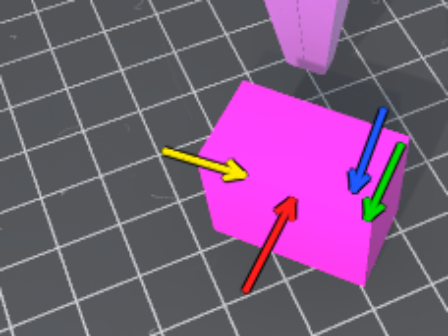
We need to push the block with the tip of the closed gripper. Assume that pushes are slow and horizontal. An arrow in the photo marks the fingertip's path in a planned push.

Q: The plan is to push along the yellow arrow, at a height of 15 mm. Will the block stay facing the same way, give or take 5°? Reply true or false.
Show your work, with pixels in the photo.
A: The push goes from (165, 151) to (242, 174).
In the photo, it goes mostly right.
The center of mass is at (305, 186). Projected to the push's height, it's at (305, 194).
The push's line passes through the center of mass.
Pushing right, through the center of mass, slides it with almost no turn.
Answer: true
